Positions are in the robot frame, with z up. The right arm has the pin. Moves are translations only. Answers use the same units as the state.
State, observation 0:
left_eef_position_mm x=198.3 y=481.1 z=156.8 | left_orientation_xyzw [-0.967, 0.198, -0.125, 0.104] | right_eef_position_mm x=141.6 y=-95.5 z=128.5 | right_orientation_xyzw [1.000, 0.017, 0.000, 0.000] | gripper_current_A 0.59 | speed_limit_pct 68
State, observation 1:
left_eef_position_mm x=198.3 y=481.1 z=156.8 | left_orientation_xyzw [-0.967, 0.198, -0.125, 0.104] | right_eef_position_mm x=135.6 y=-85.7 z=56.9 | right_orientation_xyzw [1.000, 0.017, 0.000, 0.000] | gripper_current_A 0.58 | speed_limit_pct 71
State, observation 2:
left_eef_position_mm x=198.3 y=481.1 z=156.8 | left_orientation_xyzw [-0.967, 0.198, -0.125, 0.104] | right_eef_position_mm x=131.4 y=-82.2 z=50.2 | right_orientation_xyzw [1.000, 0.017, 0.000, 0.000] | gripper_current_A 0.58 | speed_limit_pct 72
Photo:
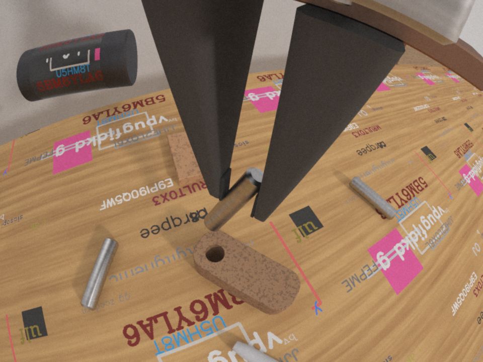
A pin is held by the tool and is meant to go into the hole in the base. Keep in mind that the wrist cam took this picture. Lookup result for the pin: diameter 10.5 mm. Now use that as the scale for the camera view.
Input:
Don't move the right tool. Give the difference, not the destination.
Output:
x=0.0 y=0.0 z=0.0

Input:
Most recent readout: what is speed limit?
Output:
72%
